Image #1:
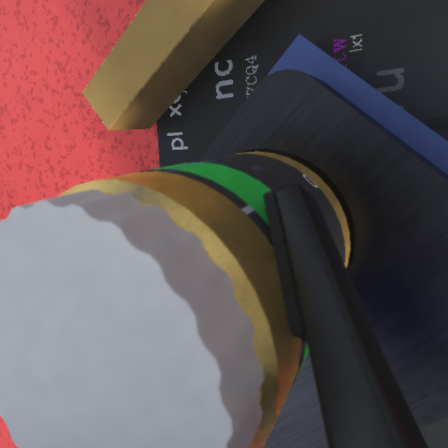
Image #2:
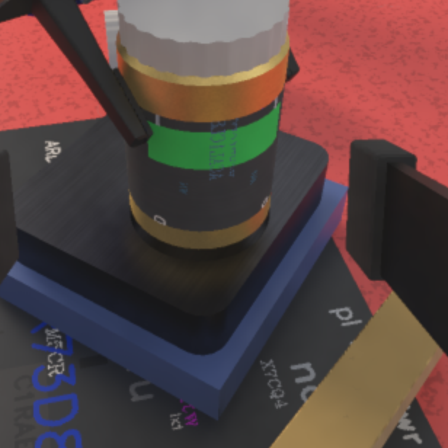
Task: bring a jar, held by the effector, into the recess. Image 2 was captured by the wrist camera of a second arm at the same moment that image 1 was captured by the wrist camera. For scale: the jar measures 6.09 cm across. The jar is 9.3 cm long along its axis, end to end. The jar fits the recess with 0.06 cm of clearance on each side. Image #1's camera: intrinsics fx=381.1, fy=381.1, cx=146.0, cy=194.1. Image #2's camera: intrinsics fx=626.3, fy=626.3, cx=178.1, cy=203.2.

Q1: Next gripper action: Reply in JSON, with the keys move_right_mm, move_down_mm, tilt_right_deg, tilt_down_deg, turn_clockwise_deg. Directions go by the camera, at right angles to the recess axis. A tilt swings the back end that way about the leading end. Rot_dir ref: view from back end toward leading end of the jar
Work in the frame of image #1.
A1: {"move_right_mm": -0.1, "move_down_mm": 0.1, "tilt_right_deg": 0, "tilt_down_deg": 0, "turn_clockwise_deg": 0}

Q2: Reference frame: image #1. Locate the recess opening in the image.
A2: [261, 232]

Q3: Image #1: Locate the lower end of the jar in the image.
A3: [256, 234]

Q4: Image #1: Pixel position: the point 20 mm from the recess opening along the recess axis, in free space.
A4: [241, 246]

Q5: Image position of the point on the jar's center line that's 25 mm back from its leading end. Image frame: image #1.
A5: [229, 254]

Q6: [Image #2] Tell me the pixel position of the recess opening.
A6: [199, 208]

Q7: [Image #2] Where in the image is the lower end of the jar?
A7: [199, 200]

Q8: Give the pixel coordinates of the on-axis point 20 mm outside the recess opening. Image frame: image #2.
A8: [200, 174]

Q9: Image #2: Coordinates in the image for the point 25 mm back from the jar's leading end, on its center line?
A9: [200, 156]

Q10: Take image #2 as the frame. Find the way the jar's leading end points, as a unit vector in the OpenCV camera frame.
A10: [0.01, 0.72, 0.69]

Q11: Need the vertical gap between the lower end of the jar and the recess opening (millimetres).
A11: 4.9 mm

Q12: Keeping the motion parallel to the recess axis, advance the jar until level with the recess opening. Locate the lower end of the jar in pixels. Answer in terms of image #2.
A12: [199, 208]

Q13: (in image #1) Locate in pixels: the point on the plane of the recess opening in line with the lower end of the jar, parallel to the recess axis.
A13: [261, 231]
